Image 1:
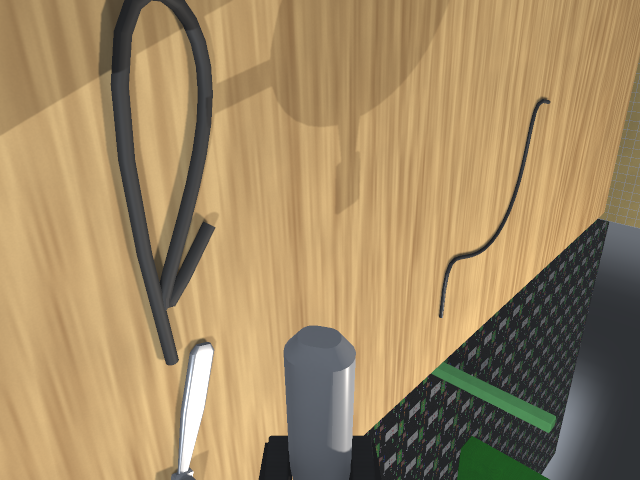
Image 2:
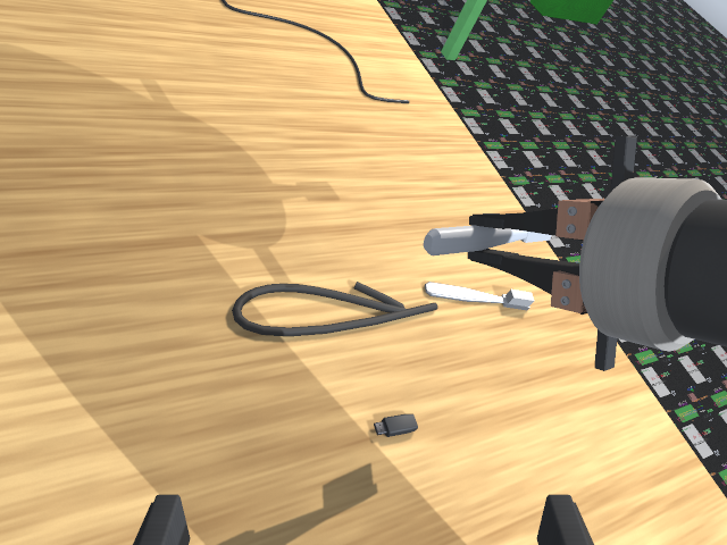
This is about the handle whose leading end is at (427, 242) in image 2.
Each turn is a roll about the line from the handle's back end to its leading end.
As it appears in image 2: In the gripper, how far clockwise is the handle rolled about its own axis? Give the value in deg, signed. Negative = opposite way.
+14
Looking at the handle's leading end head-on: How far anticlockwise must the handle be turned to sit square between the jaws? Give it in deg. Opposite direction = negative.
+14
